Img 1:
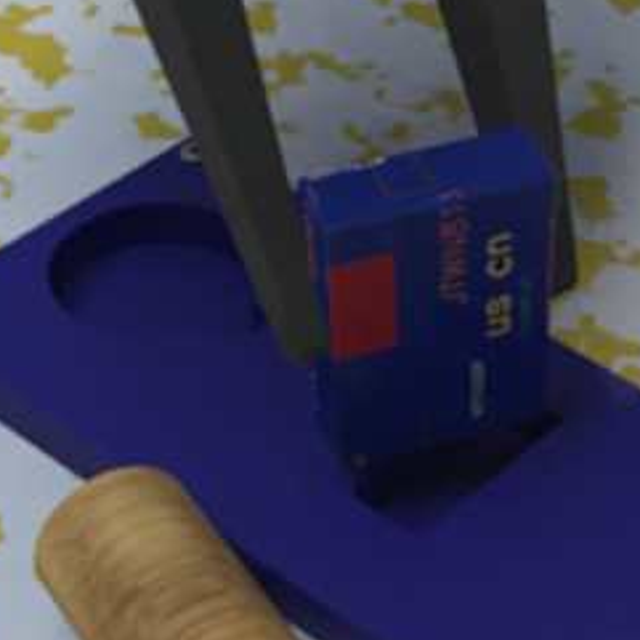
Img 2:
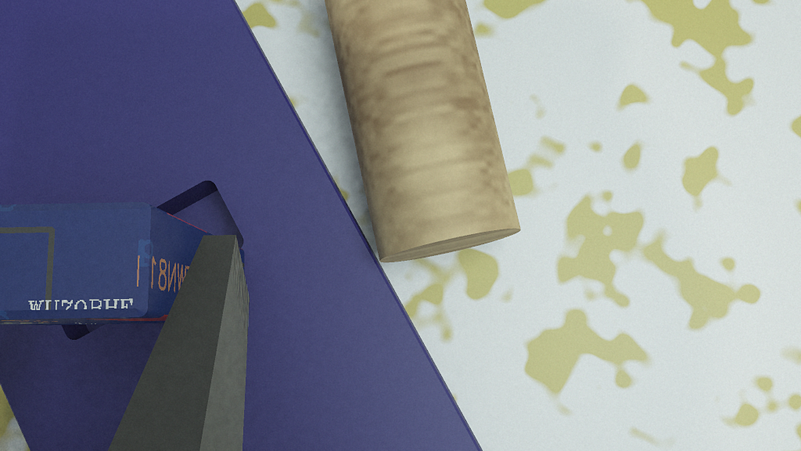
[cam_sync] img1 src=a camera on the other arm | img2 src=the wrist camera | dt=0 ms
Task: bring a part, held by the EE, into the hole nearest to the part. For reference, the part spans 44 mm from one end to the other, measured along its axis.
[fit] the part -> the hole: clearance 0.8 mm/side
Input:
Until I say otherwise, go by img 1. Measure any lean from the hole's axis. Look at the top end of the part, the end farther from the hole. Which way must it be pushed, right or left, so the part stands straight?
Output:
Right

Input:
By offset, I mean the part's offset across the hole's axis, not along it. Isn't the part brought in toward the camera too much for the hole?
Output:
No

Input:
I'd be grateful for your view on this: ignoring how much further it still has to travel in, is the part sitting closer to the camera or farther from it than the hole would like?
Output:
farther

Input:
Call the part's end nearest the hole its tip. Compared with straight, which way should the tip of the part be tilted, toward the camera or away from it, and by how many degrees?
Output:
Toward the camera, 2°

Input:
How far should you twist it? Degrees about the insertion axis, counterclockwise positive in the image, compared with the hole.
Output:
+28

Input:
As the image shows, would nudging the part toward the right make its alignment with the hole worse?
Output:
No
